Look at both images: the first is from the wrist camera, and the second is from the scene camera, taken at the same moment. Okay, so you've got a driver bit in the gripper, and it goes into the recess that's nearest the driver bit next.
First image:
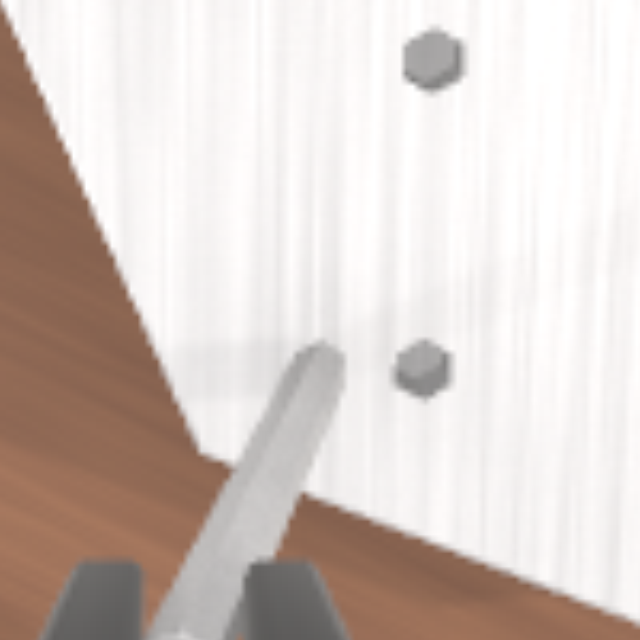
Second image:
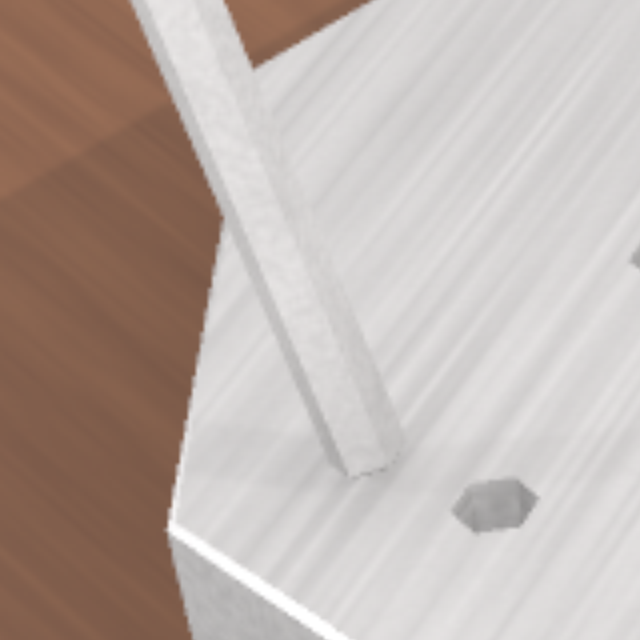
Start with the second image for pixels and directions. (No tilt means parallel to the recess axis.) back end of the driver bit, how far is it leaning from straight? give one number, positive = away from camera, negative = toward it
+7°

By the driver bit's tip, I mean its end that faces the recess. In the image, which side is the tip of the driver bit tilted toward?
Right

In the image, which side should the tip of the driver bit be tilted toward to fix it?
Left

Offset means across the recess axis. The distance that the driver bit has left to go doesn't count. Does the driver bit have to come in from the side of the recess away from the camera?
Yes

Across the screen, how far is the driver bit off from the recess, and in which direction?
8.2 mm to the left

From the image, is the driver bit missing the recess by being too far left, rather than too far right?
Yes

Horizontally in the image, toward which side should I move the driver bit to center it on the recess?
The right.
